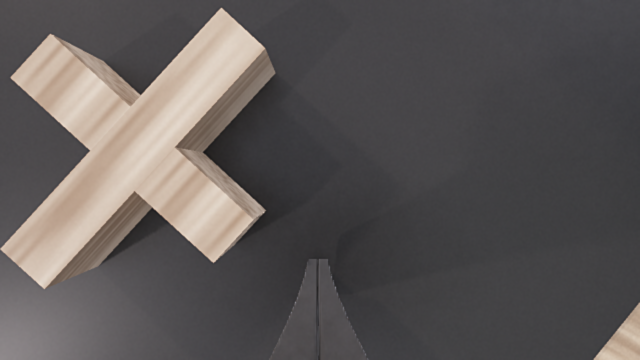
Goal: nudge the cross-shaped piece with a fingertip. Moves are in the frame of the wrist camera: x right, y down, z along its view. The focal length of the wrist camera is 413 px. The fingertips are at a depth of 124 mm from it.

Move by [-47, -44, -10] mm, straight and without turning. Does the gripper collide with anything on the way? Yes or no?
Yes

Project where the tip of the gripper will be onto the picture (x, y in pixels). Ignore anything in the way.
[145, 133]
